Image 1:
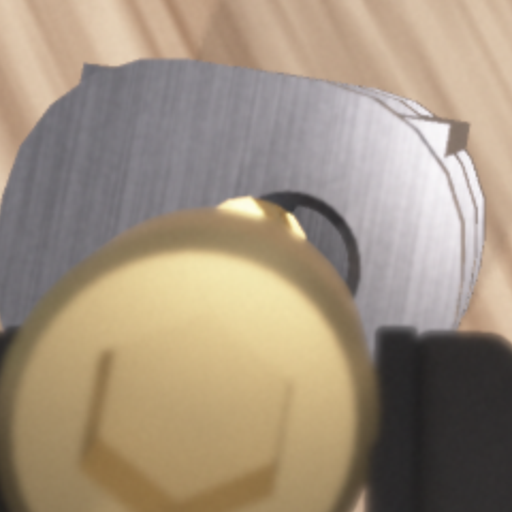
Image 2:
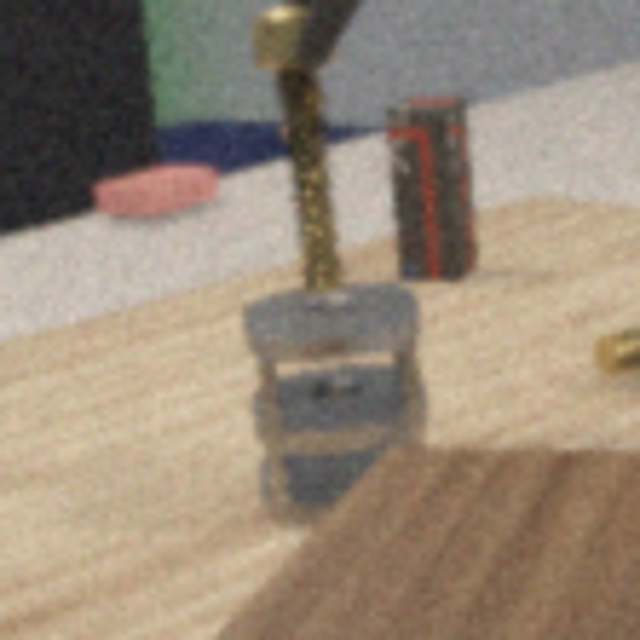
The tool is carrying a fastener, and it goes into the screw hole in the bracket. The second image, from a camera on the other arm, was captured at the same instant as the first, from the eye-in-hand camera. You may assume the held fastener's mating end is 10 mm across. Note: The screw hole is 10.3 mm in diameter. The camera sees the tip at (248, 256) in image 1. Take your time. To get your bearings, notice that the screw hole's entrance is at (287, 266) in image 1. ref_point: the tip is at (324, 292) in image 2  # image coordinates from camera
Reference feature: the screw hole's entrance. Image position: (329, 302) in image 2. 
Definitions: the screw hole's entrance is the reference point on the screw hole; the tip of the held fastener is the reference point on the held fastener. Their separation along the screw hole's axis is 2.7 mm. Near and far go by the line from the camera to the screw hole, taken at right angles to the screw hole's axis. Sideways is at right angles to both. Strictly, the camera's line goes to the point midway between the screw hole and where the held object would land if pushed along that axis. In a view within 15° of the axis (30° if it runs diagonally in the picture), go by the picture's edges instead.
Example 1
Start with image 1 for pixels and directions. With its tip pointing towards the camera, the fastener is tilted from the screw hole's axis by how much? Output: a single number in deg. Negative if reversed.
-11
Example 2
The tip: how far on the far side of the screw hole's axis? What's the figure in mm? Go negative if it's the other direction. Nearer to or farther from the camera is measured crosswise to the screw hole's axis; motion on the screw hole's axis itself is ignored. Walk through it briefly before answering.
Image 1: tip at (248, 256), screw hole at (287, 266)
Image 2: tip at (324, 292), screw hole at (329, 302)
Let g be the gap along the axis, d the offset away from image 1's camera, and s the offset downward in image 1
s ≈ -2.3 mm
In image 1 it looks 2.4 mm out along the axis: 0.25 g + 0.97 d + 0.04 s = 2.4
In image 2 it looks 1.9 mm out along the axis: 0.97 g - 0.2 d + 0.15 s = 1.9
Solving: g = 2.7 mm, d = 1.9 mm
Answer: 1.9
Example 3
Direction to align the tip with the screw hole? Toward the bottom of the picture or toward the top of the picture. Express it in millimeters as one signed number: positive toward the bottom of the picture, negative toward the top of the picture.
2.3
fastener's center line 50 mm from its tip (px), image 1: (195, 401)
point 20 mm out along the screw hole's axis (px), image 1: (223, 303)
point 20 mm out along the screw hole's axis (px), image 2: (319, 201)
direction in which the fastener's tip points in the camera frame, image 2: [0.13, 0.99, -0.01]
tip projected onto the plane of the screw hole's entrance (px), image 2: (326, 306)
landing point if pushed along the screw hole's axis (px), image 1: (256, 252)
